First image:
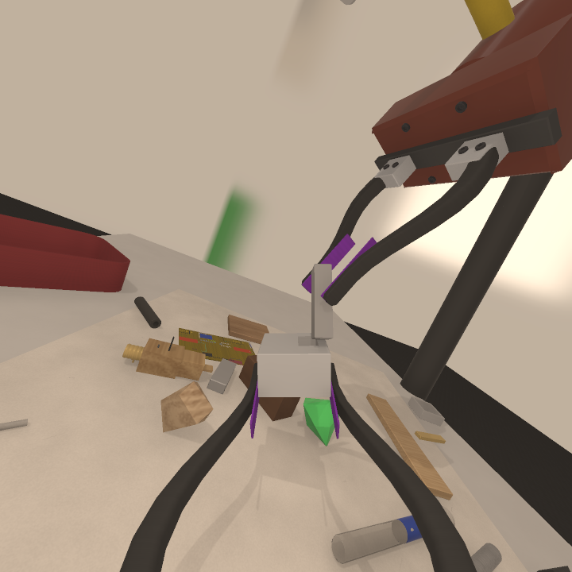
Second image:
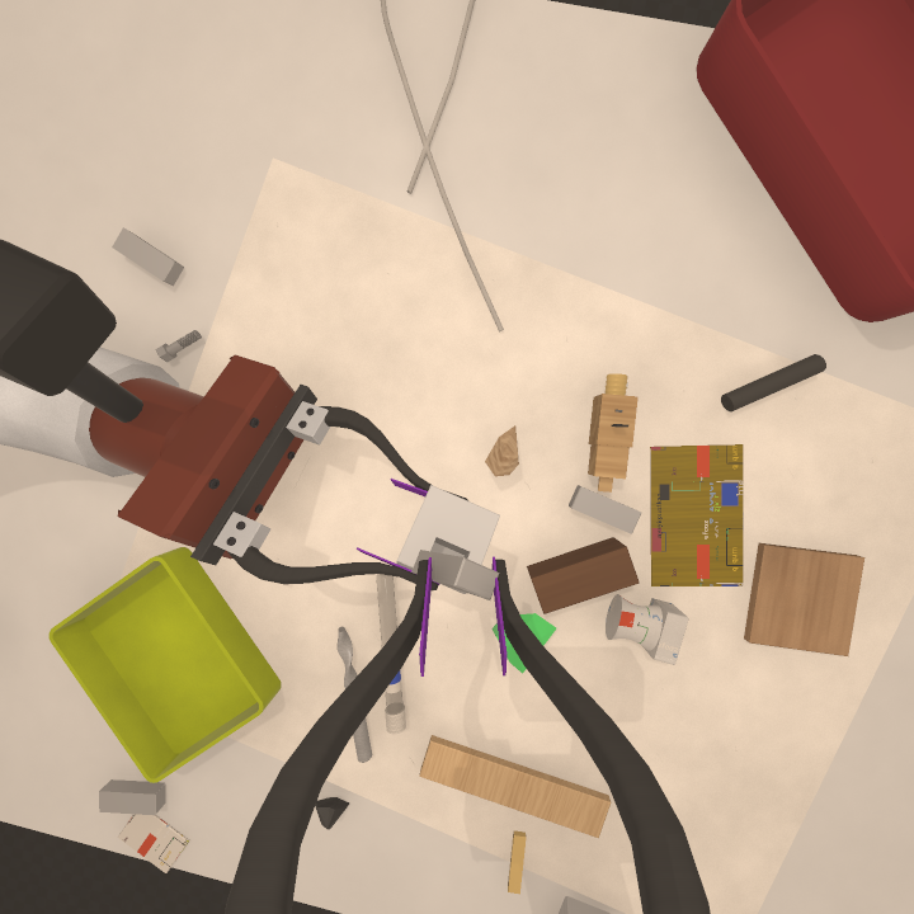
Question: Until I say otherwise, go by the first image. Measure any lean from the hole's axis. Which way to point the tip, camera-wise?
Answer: Away from the camera.
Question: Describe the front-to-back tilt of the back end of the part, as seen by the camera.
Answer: Leaning away from the camera
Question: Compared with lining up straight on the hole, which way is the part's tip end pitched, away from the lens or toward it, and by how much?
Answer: Toward the lens, 21°
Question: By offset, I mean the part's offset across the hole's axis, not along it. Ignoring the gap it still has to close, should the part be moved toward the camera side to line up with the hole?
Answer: No
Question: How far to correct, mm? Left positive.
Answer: 7.5 mm
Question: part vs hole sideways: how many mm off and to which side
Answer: 7.5 mm, right
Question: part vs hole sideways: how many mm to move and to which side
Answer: 7.5 mm, left
